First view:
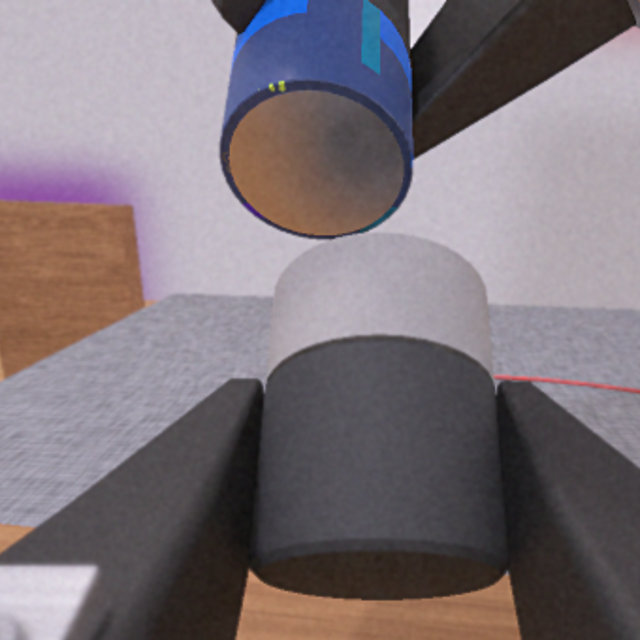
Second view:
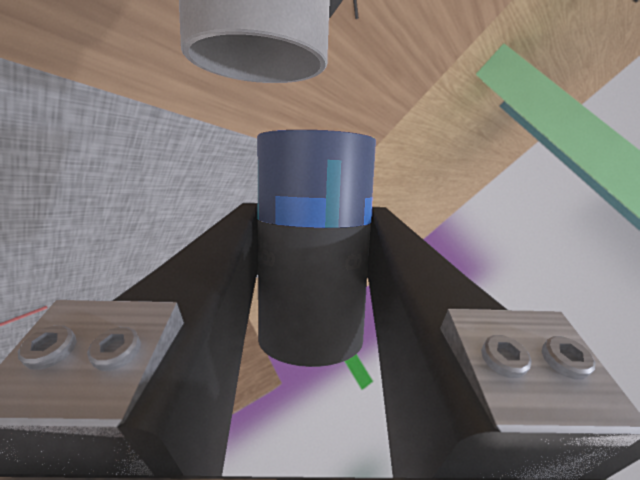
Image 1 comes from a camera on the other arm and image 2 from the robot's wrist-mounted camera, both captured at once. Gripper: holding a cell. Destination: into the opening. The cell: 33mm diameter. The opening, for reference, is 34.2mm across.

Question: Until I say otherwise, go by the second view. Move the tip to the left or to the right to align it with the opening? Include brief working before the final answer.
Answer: Tip at (316, 137), opening at (257, 62)
Gap along the axis ≈ 18.7 mm
Pushed straight in, it lands at (319, 65)
Its miss has a component of 62.0 px to the right
Scale that way ≈ 3.73 px/mm
Offset = 62.0 / 3.73 = 16.6 mm
Answer: left
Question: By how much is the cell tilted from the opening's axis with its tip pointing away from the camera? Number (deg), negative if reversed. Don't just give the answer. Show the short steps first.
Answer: If it were straight, the cell would be seen about 83° from end-on
It's seen about 83° from end-on
Its back end leans 83 - 83 = 0°
Answer: 0
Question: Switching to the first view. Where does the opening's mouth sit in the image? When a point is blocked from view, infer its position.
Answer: (380, 307)
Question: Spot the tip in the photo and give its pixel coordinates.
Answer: (317, 172)
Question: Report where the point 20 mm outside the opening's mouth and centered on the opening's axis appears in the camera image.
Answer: (380, 222)
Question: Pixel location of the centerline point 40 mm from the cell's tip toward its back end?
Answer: (326, 24)
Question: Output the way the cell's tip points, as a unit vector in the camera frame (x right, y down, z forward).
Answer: [-0.01, 0.92, -0.40]
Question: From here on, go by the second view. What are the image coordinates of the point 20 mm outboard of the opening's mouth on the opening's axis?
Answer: (257, 140)
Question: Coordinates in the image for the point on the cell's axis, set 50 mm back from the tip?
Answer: (311, 305)
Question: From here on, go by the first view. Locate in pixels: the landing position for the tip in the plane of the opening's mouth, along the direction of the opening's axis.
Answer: (312, 258)
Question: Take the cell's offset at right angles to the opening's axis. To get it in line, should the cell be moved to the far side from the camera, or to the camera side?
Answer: To the far side from the camera, 11.8 mm.
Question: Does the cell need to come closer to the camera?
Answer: No.
